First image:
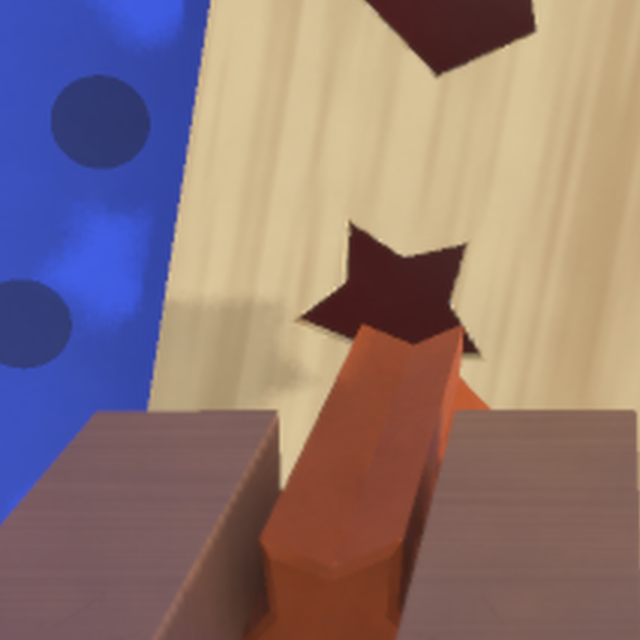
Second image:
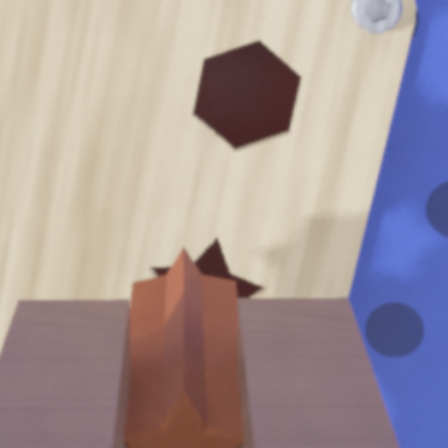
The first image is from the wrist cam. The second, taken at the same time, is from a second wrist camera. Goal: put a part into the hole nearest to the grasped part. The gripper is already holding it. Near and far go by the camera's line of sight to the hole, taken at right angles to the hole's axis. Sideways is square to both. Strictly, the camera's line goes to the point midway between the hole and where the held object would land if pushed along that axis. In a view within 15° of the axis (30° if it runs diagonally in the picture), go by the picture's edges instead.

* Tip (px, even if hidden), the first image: (415, 388)
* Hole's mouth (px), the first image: (393, 310)
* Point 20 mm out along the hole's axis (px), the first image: (361, 384)
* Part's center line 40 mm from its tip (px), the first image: (343, 602)
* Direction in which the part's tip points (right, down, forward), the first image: [-0.01, -0.21, 0.98]
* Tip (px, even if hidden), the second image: (184, 295)
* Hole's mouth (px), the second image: (205, 296)
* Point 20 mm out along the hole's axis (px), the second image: (207, 354)
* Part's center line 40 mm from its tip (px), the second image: (184, 438)
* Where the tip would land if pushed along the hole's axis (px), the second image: (184, 270)
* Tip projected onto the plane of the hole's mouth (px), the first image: (427, 352)

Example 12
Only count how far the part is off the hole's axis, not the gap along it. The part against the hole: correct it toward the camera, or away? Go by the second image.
away

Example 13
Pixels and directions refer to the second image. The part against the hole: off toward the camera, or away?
toward the camera

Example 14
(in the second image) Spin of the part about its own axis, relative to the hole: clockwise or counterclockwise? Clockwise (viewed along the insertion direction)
Counterclockwise

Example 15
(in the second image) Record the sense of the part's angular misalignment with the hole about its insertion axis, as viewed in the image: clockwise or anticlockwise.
anticlockwise

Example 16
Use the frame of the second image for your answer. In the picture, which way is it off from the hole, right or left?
left

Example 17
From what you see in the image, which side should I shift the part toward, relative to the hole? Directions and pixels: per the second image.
The right
